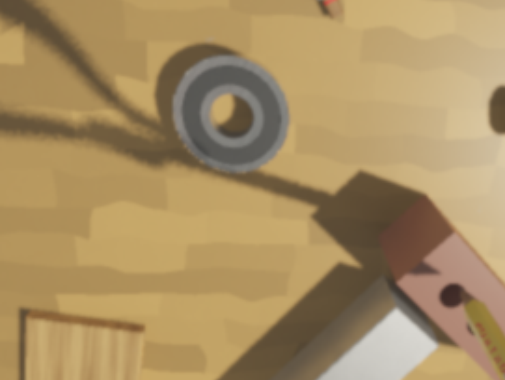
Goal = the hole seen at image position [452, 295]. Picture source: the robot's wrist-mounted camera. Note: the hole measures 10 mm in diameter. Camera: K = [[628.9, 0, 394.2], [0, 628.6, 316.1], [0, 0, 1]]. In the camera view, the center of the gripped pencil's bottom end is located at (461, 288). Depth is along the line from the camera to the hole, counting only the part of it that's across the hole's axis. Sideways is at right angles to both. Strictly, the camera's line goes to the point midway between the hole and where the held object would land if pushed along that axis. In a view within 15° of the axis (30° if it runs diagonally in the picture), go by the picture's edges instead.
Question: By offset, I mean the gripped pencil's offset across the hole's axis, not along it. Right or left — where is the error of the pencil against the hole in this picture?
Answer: Right
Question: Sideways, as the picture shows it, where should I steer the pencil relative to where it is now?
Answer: Further left
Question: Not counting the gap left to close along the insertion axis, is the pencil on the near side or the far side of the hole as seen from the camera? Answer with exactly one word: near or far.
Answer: near
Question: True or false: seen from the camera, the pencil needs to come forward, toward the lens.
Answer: False
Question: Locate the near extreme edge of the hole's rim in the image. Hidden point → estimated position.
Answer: (445, 285)
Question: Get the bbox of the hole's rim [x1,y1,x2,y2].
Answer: [438, 282, 466, 308]
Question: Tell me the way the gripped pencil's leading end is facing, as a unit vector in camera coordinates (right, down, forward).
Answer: [-0.16, -0.46, 0.87]
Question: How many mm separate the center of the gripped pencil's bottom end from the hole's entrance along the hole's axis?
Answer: 8.8 mm
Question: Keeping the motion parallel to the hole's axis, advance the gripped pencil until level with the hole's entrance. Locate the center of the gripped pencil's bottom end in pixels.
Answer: (454, 277)
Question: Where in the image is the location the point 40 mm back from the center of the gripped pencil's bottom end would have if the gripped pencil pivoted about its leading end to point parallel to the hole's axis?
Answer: (498, 347)
